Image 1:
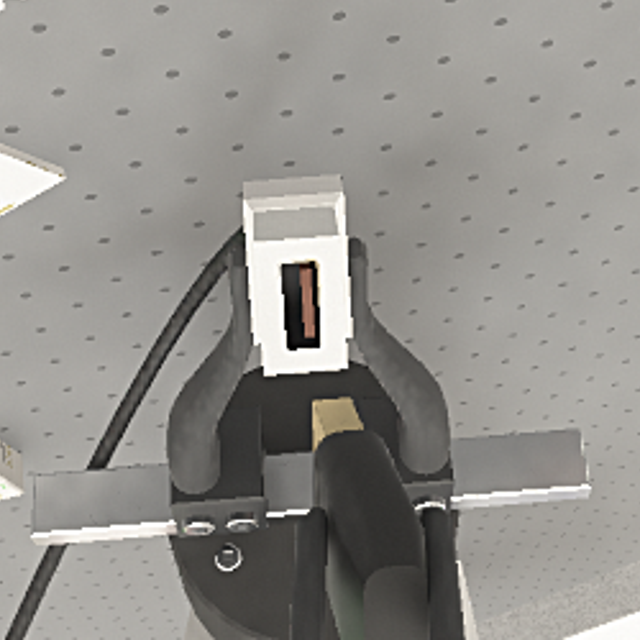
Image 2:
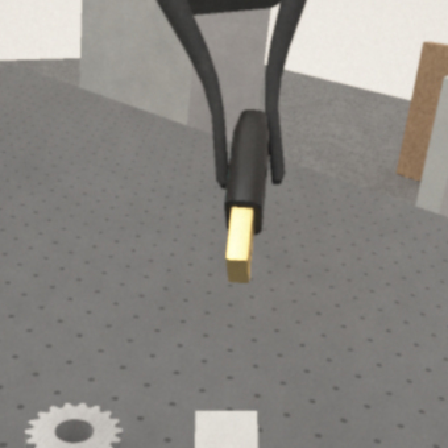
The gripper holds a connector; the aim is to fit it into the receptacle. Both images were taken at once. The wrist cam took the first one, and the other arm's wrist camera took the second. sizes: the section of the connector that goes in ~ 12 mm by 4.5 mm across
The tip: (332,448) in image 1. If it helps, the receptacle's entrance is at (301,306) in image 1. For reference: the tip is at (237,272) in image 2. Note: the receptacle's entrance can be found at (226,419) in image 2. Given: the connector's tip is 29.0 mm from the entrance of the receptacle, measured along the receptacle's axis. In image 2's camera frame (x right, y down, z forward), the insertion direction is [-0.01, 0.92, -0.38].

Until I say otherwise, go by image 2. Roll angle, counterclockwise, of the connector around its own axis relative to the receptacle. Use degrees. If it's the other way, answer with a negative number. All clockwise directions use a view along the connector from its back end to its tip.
-3
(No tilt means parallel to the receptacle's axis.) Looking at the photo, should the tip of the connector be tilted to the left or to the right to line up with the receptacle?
To the right.
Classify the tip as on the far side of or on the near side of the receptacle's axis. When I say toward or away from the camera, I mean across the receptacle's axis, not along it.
near side
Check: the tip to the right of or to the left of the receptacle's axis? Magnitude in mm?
2.4 mm right
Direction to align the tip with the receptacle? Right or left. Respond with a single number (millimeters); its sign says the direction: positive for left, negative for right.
+2.4
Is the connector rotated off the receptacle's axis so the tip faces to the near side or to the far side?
near side
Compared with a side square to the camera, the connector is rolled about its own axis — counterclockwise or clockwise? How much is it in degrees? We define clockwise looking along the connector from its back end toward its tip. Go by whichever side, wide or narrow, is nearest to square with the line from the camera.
4 degrees clockwise
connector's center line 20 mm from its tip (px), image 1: (363,534)
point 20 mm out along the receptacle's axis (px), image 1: (306,369)
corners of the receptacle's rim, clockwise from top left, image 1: (280,263), (316,261), (322,347), (286,350)
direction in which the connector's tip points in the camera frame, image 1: [-0.16, -0.14, 0.98]
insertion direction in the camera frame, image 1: [-0.06, -0.18, 0.98]
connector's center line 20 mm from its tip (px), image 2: (246,187)
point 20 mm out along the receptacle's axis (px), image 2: (226,322)
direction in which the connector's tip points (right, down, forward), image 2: [-0.11, 0.90, -0.41]
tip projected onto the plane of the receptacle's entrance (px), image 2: (238,414)
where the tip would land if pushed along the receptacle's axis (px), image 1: (321,345)
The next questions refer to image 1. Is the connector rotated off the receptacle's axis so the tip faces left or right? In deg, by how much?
6 degrees left
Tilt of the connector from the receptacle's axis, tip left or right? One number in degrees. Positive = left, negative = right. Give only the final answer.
+6
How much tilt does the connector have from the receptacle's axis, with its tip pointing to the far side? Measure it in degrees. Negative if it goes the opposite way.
+2
